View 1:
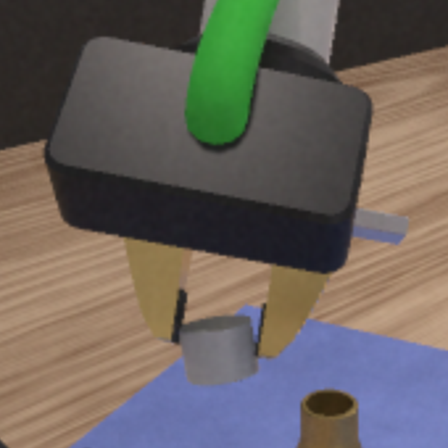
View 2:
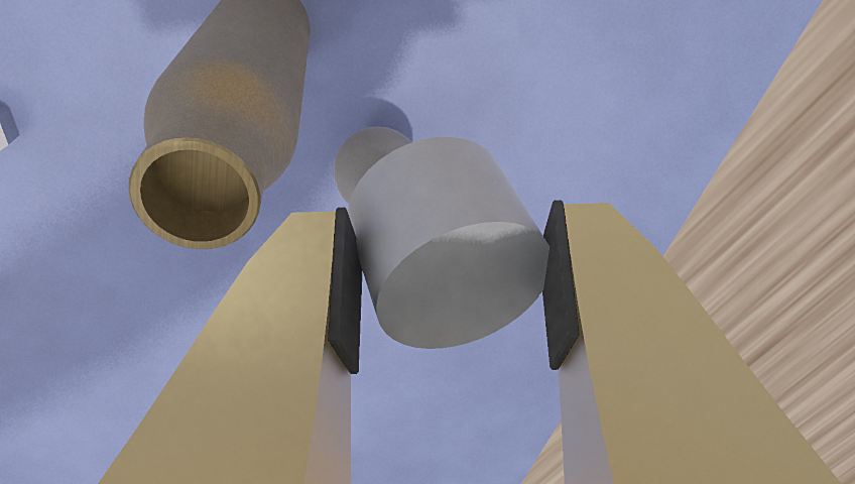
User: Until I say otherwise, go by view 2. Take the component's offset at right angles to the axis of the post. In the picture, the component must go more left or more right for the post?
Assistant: More left

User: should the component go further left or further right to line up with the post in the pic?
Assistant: further left

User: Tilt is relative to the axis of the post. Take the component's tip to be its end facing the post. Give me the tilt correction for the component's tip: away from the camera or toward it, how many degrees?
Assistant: Away from the camera, 12.1°

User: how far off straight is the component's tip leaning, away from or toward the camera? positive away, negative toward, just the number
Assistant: -12.1°

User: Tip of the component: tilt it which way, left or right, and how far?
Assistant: 11.5° to the right

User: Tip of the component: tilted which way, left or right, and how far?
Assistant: 11.5° to the left

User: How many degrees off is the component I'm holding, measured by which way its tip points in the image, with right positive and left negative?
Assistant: -11.5°

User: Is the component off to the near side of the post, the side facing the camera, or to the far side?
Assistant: near

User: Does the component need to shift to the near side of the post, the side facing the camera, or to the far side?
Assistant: far

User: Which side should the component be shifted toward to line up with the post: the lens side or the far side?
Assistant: the far side
